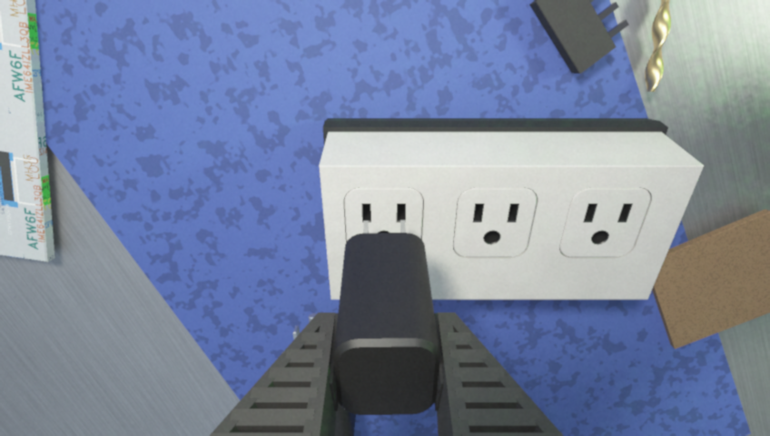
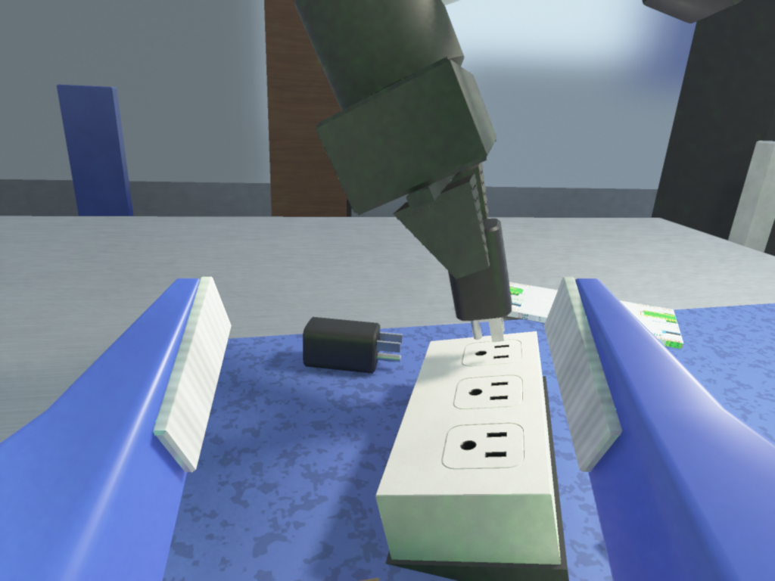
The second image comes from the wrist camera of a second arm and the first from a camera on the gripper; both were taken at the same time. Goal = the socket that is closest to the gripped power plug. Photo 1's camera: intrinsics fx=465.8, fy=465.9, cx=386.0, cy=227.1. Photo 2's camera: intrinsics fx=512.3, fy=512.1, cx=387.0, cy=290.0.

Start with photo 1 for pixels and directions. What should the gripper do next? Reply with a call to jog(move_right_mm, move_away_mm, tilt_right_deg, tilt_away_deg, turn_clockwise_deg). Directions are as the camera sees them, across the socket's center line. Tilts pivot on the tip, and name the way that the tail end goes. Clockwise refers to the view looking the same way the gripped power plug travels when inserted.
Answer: jog(-0.2, -0.2, -1, 0, 0)
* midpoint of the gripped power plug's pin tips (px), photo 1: [384, 239]
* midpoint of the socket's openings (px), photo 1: [383, 224]
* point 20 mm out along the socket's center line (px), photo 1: [383, 257]
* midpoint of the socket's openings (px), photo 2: [491, 352]
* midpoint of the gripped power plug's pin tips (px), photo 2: [488, 337]
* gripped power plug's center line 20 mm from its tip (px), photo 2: [483, 302]
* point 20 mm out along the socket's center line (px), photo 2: [486, 318]
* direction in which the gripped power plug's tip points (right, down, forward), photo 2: [0.21, 0.93, 0.31]
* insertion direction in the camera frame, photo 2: [0.20, 0.93, 0.29]
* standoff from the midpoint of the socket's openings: 9.1 mm
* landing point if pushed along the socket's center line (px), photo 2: [491, 352]
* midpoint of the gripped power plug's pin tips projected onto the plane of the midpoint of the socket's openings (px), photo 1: [384, 225]
